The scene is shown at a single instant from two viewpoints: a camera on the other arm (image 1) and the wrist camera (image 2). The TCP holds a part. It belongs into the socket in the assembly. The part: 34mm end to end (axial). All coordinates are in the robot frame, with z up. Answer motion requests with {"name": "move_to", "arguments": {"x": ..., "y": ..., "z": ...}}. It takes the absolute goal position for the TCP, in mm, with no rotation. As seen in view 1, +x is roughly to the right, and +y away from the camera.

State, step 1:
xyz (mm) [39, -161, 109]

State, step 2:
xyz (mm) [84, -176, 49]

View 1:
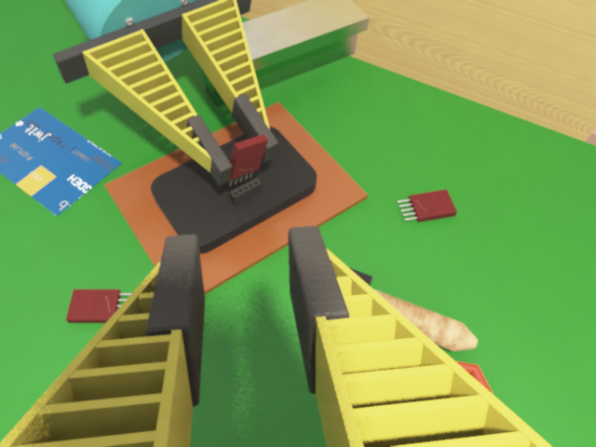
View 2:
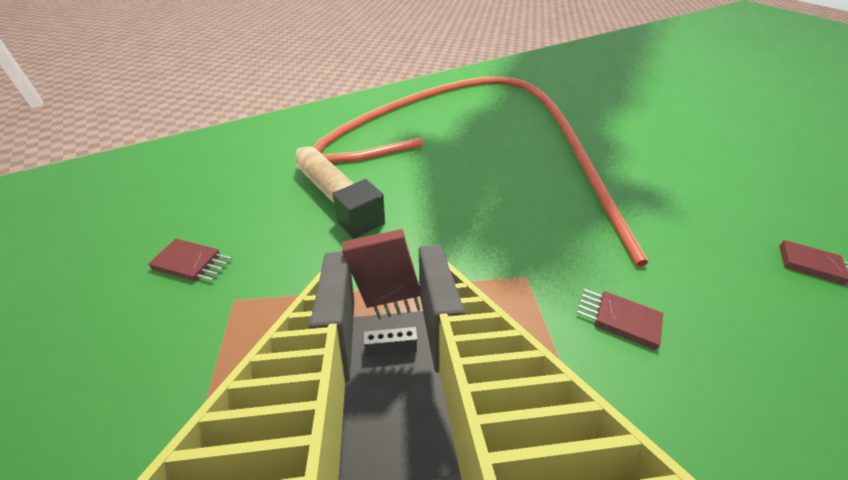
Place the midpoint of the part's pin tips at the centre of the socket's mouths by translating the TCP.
{"name": "move_to", "arguments": {"x": 86, "y": -173, "z": 38}}
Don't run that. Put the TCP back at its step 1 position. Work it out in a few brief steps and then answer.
Now at [84, -176, 49]
Move by [-45, 15, 60]
x: 84 - 45 = 39
y: -176 + 15 = -161
z: 49 + 60 = 109
Answer: {"name": "move_to", "arguments": {"x": 39, "y": -161, "z": 109}}
